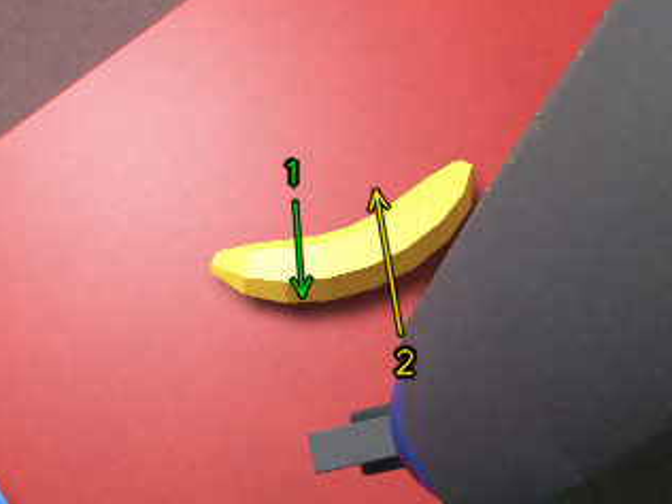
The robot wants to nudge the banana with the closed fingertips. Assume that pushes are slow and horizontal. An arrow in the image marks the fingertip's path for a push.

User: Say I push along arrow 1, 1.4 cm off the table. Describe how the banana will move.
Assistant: It slides, and turns counterclockwise by about 35° (seen from above).
